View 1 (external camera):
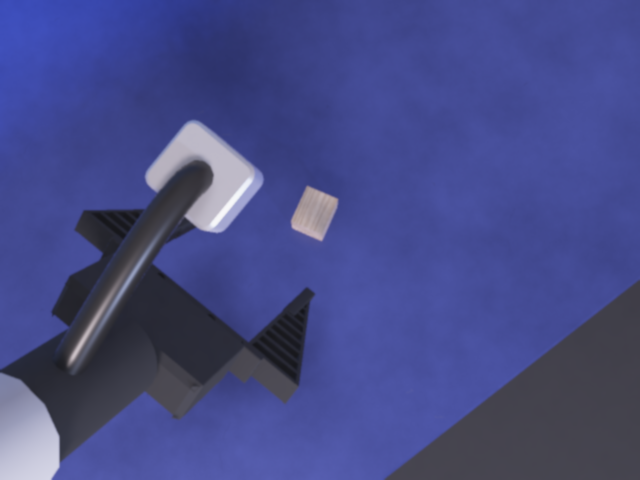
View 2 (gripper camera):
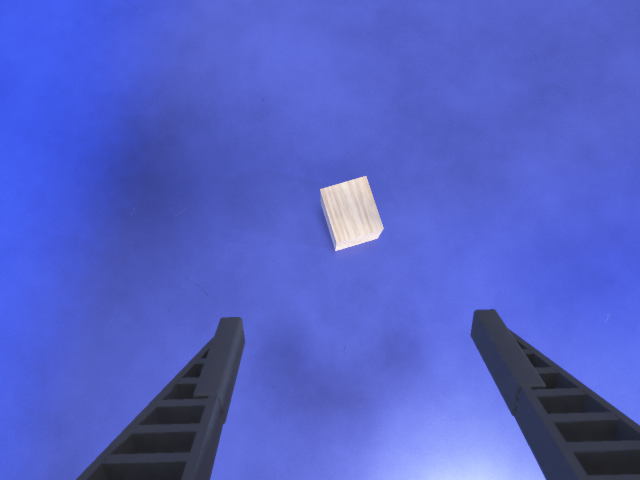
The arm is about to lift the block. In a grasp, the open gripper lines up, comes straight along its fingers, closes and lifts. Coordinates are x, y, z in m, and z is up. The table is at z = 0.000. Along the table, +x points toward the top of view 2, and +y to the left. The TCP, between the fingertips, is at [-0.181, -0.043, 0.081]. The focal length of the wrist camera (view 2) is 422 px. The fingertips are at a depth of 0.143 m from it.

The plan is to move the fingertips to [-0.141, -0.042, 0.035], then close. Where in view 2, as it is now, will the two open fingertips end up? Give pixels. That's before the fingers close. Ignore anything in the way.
[263, 239] and [429, 234]

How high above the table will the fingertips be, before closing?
0.035 m

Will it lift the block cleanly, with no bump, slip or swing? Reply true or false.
false

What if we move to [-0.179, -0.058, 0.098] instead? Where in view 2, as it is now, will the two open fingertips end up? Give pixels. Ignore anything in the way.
[282, 323] and [539, 315]

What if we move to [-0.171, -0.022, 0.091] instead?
[175, 298] and [415, 291]

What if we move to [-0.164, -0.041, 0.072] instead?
[245, 282] and [454, 275]

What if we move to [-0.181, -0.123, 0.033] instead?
[442, 326] and [615, 321]

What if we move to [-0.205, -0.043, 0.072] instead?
[246, 397] and [467, 391]

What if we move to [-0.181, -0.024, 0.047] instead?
[214, 327] and [397, 321]

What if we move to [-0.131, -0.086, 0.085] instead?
[367, 184] and [588, 177]

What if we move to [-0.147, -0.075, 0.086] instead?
[338, 229] and [566, 221]
